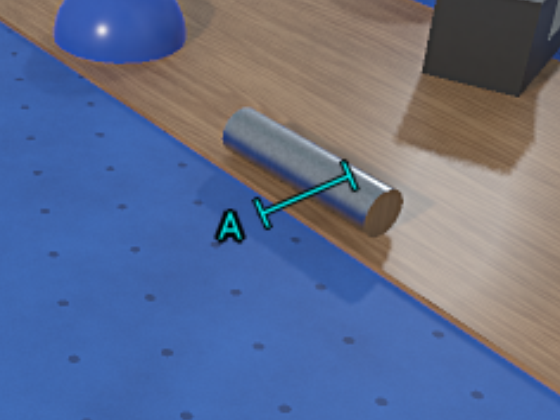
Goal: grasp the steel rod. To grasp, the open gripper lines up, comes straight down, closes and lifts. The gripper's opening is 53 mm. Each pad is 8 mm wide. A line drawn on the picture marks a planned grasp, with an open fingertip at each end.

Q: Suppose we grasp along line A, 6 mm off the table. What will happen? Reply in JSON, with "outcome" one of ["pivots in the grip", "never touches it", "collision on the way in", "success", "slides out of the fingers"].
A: {"outcome": "success"}
